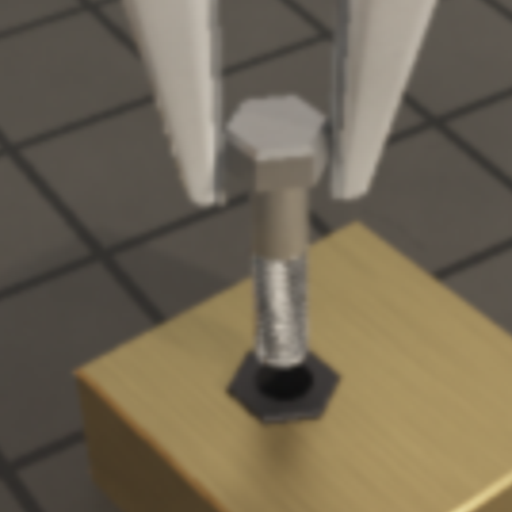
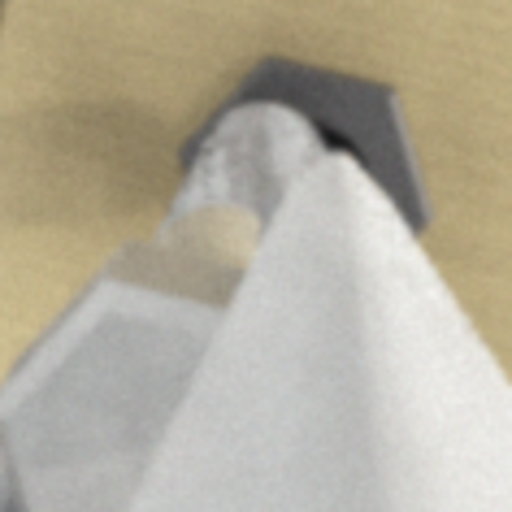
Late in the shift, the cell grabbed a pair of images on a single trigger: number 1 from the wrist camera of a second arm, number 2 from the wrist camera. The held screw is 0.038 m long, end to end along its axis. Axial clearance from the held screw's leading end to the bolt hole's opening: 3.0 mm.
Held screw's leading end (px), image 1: (281, 348)
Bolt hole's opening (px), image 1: (283, 379)
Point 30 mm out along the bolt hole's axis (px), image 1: (284, 213)
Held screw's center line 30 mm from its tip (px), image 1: (277, 176)
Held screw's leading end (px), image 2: (263, 164)
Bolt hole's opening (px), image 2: (304, 188)
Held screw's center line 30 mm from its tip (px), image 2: (186, 375)
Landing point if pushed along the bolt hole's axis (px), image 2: (268, 149)
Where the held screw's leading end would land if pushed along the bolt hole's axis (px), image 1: (281, 364)
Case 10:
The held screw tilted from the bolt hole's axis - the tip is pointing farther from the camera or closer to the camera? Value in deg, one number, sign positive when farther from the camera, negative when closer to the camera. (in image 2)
0
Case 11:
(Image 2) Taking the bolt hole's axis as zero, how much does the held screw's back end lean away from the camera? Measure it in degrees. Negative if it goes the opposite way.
0
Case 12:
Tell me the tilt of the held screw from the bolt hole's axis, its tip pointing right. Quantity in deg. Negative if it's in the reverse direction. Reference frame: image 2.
1
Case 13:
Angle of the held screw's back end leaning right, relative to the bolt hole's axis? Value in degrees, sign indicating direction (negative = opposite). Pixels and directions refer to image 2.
-1
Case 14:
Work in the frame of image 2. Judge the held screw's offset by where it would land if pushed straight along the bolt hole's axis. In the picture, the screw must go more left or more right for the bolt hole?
More right
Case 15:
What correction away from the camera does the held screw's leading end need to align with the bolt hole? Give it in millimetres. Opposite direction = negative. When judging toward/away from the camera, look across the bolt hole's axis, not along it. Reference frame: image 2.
1.7
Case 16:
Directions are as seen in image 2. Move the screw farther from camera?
Yes
